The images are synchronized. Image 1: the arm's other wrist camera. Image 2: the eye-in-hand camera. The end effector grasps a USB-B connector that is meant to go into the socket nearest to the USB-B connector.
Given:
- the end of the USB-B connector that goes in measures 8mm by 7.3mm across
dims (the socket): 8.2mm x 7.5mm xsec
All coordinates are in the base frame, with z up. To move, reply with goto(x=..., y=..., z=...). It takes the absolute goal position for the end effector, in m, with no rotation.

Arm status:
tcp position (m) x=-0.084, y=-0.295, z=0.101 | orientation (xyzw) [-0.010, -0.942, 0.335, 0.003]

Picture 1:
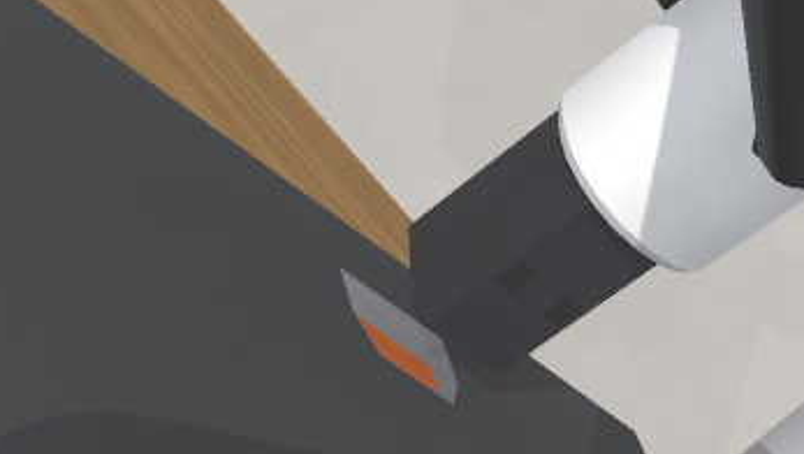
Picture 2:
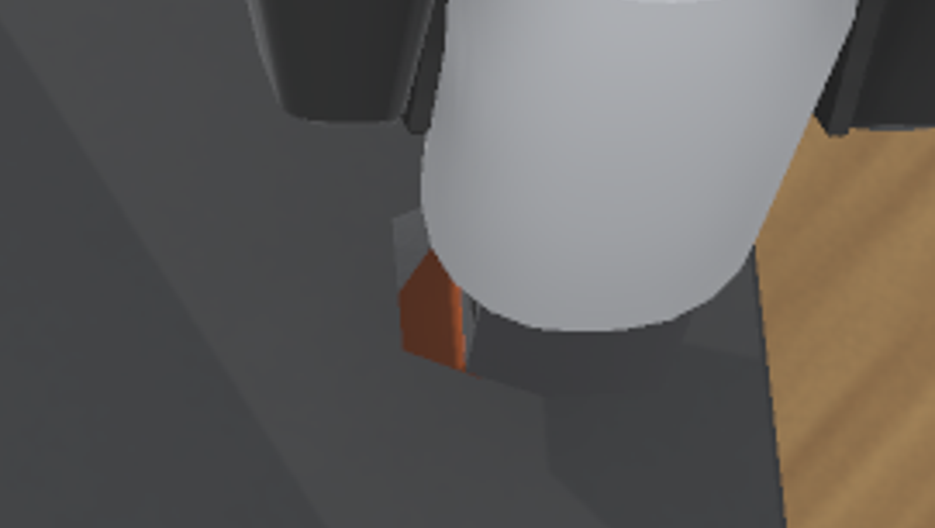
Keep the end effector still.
goto(x=-0.084, y=-0.295, z=0.101)
